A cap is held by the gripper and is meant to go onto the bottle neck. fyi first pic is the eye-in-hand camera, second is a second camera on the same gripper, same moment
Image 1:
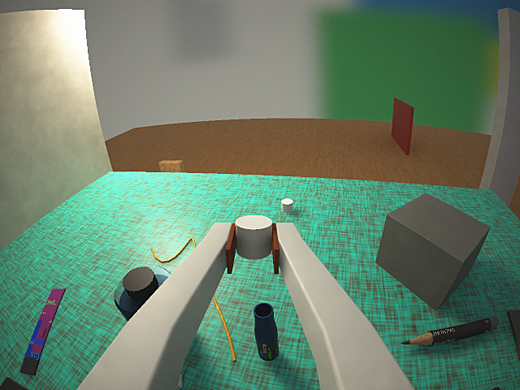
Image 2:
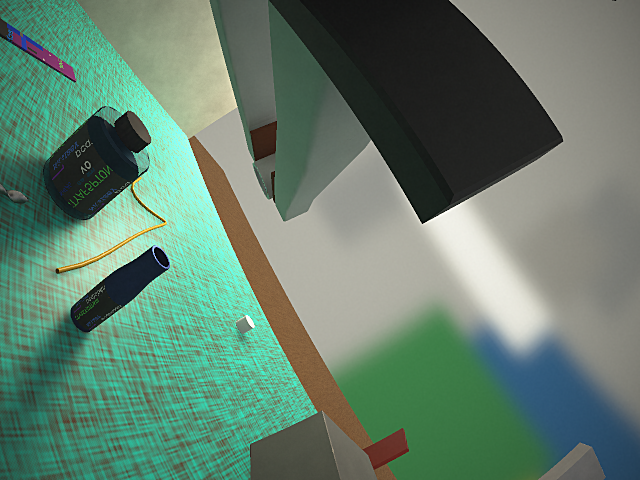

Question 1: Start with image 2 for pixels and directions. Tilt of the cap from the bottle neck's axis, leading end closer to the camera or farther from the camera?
closer
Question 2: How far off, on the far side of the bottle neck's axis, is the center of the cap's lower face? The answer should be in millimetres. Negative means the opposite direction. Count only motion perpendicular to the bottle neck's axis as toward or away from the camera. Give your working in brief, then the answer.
Image 2: leading end at (260, 181), bottle neck at (161, 256)
Image 1: leading end at (254, 250), bottle neck at (263, 310)
Let g be the gap along the axis, d the offset away from image 2's camera, and s the offset downward in image 2
s ≈ -3.3 mm
In image 2 it looks 54.6 mm out along the axis: 0.9 g + 0.43 d = 54.6
In image 1 it looks 31.5 mm out along the axis: 0.58 g + 0.77 d + 0.26 s = 31.5
Solving: g = 63.4 mm, d = -5.7 mm
Answer: -5.7
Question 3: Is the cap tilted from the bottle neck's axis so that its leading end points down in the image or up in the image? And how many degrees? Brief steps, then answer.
Leading end at (260, 181)
10 mm back along its center line: (280, 172)
If it were straight, that would be at (279, 169)
The difference has a component of 3.3 px down in the image
At about 2.18 px/mm, that's 3.3 / 2.18 = 1.5 mm
Its back end leans asin(1.5 / 10) = 9° that way, so its leading end points up in the image
Answer: up, 9°
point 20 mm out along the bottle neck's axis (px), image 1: (261, 292)
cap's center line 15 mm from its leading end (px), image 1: (253, 225)
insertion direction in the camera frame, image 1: [0.08, 0.88, 0.47]
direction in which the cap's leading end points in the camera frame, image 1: [0.00, 0.96, 0.29]
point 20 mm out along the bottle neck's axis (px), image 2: (191, 235)
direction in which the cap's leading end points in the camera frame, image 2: [-0.88, 0.42, -0.20]
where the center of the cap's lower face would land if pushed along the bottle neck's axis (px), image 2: (153, 254)
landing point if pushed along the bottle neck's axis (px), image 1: (262, 317)
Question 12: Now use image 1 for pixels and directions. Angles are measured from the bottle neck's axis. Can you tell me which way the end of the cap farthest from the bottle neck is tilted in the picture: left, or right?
Right
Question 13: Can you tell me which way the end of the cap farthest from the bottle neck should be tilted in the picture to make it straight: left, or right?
Left
